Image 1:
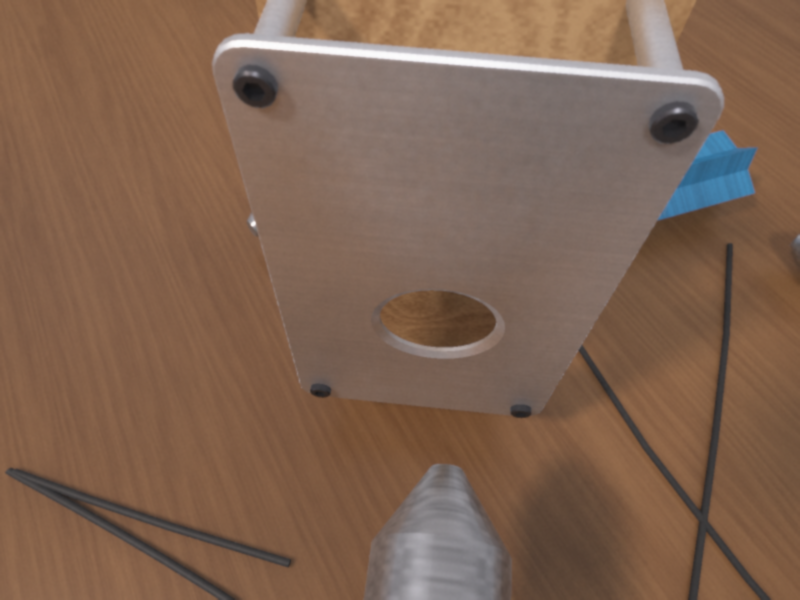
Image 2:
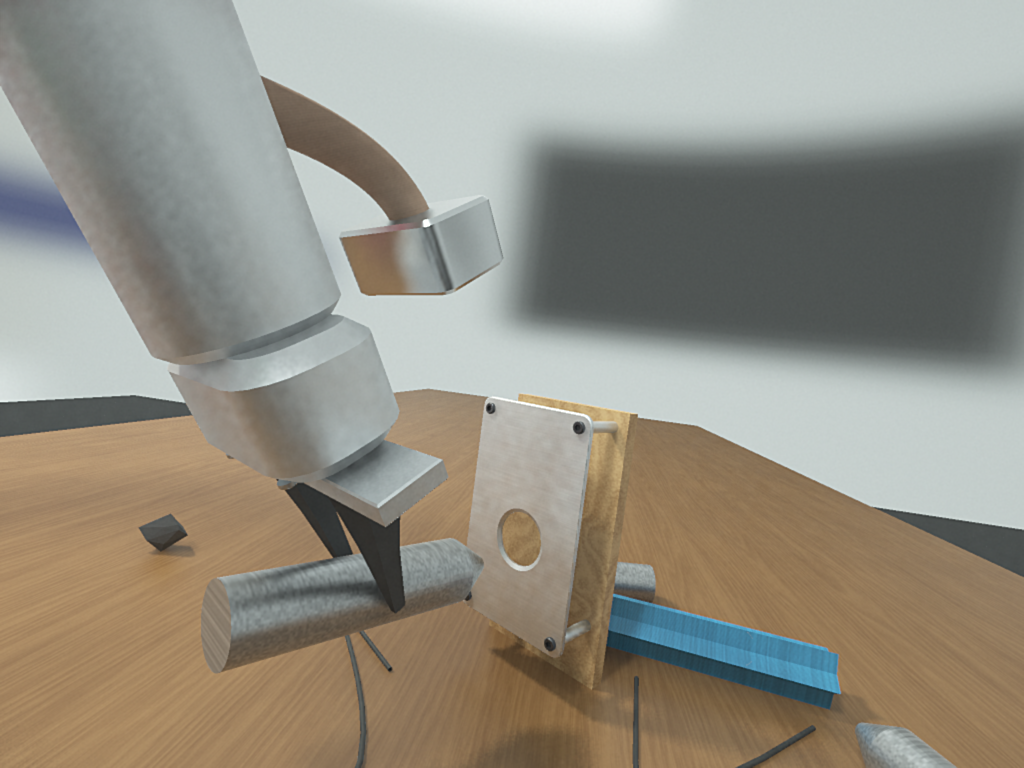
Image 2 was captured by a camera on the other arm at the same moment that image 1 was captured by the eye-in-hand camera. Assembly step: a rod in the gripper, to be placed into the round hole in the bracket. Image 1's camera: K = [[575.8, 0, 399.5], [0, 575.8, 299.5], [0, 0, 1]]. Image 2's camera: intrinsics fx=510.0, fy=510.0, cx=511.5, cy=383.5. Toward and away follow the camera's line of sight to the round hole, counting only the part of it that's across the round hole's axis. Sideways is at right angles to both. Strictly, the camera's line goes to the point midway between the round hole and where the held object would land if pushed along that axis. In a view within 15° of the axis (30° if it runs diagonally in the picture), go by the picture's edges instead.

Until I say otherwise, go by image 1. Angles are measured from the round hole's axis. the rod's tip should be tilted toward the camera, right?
yes
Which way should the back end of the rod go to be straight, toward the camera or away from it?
Away from the camera, by 2°.
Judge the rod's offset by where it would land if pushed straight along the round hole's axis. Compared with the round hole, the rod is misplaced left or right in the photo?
Right
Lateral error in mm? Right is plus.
3.5 mm
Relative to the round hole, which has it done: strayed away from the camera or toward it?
away
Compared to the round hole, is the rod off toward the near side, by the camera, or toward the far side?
Toward the far side, 4.2 mm.
